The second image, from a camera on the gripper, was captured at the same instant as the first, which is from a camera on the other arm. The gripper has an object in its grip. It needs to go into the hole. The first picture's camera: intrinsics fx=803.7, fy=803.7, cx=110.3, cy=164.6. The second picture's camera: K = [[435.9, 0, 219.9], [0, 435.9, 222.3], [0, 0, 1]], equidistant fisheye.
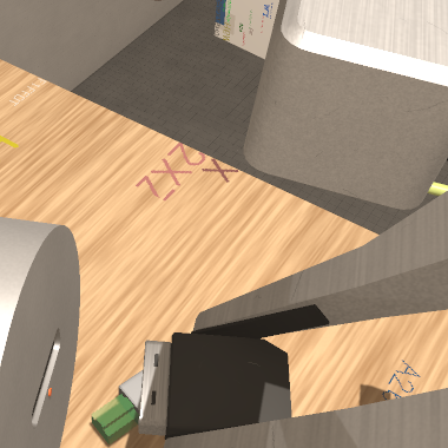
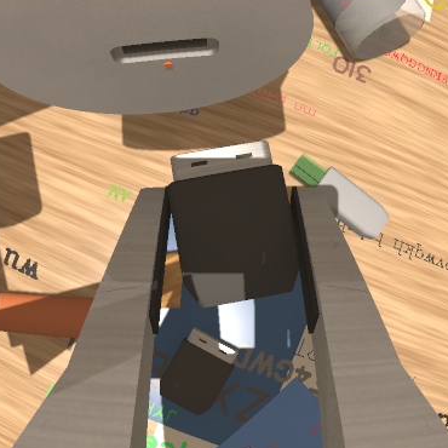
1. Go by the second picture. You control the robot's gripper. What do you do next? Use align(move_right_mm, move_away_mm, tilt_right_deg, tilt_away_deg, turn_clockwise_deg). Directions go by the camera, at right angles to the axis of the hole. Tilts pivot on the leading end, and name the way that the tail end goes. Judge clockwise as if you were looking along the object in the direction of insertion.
align(-11.5, -15.0, -6, -1, 0)
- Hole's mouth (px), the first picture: [46, 376]
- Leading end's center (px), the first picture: [142, 385]
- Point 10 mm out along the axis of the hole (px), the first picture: [87, 383]
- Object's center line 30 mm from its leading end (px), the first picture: [260, 394]
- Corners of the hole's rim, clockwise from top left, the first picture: [58, 323], [61, 342], [34, 433], [30, 416]
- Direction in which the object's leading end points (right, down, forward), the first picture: [-0.99, -0.06, 0.09]
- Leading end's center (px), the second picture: [219, 151]
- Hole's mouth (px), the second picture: [164, 50]
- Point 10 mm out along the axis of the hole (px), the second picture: [166, 88]
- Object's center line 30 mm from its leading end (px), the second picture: [241, 271]
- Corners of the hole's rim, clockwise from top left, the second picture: [107, 47], [219, 37], [219, 54], [115, 64]
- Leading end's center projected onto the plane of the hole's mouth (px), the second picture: [213, 76]
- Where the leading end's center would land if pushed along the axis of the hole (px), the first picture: [62, 372]
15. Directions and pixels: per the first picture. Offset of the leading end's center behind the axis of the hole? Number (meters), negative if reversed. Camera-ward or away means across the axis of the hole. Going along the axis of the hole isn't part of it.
0.0188
